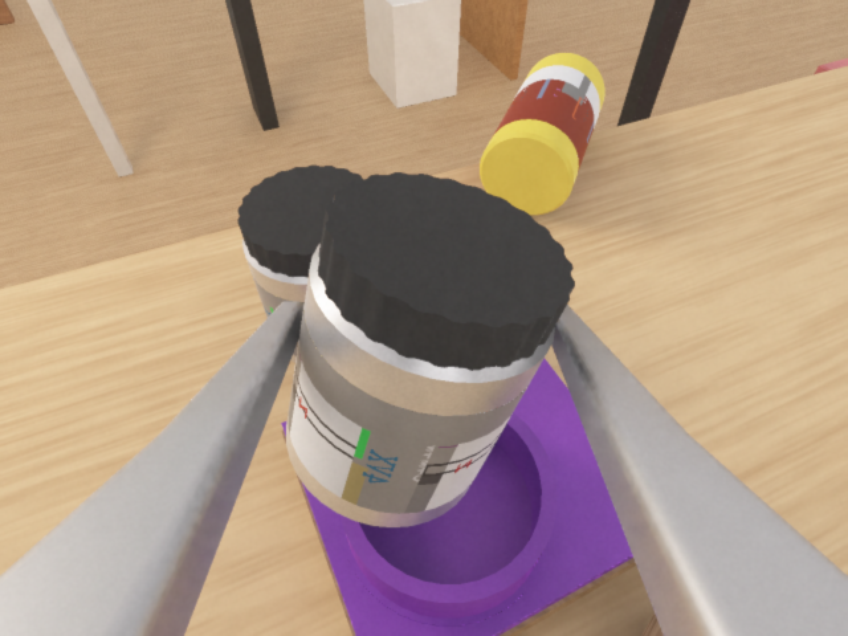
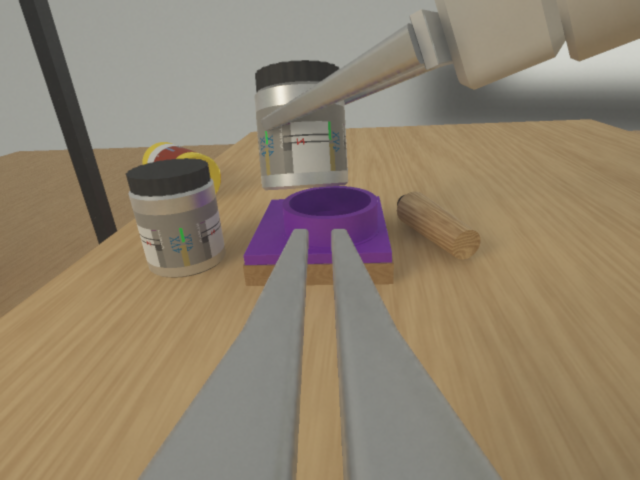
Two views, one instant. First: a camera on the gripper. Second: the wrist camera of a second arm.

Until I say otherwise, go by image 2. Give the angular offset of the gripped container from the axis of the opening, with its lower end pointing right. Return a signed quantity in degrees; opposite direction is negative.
0

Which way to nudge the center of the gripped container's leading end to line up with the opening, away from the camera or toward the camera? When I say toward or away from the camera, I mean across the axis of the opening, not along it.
away

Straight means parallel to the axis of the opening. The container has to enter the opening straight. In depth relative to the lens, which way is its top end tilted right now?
Away from the lens

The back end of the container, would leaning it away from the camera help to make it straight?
No
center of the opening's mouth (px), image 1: (447, 482)
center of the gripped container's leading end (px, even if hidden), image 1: (383, 438)
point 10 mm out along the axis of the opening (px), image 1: (448, 469)
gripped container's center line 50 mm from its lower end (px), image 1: (424, 321)
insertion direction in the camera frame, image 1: [0.00, 0.64, 0.77]
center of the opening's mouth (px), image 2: (329, 200)
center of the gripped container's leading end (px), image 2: (305, 187)
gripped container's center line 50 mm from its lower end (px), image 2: (300, 112)
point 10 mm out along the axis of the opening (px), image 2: (329, 187)
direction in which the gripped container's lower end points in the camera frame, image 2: [0.06, 0.99, 0.15]
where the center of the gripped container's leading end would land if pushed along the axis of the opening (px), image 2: (306, 208)
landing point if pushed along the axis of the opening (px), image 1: (386, 459)

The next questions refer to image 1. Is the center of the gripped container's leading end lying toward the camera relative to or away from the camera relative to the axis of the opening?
away

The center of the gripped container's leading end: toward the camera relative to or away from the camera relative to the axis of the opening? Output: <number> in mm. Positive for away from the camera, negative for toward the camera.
8.5
